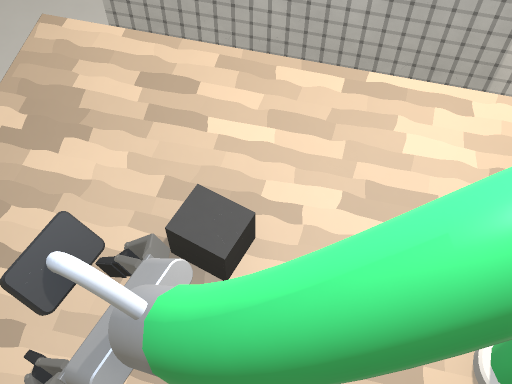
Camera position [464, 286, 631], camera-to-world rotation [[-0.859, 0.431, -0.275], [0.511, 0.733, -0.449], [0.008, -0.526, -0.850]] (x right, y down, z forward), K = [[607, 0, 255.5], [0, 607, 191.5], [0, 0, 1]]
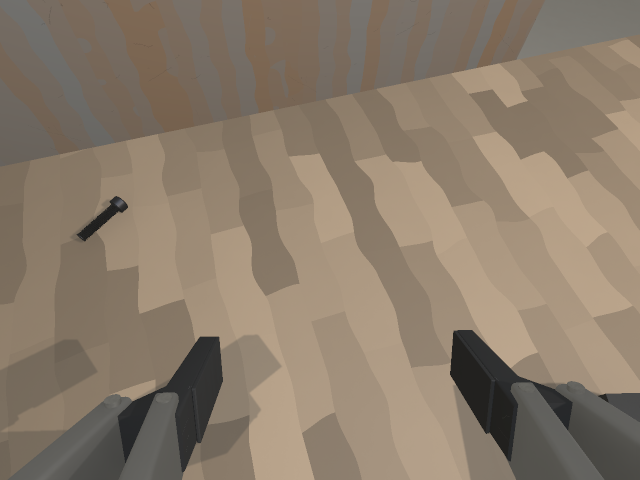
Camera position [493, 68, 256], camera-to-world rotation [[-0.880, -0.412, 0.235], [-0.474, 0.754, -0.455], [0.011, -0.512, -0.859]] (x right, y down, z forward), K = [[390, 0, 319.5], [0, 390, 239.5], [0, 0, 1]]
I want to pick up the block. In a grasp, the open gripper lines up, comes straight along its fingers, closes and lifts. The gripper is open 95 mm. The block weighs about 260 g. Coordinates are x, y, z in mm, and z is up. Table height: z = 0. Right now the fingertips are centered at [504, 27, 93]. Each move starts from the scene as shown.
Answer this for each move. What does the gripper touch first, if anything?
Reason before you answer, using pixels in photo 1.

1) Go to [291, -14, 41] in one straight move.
Path of the gripper's tip: [71, 311] to [247, 206]
Height above the table: 93 mm to 41 mm
After 111 mm, a finger hits the block at [199, 223].
Answer: The block

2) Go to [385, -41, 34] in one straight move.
Path of the gripper's tip: [71, 311] to [163, 228]
Height above the table: 93 mm to 34 mm
After 79 mm, a finger hits the block at [164, 227].
Answer: The block
